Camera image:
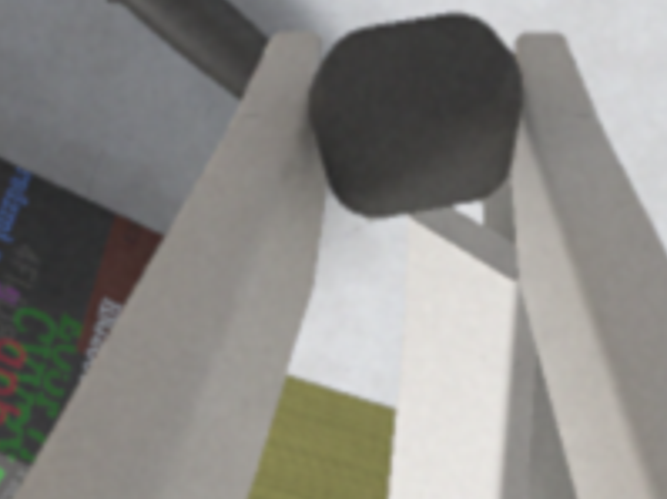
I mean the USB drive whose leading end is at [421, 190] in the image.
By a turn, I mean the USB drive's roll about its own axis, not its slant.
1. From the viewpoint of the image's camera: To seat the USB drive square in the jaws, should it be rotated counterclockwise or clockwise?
Clockwise
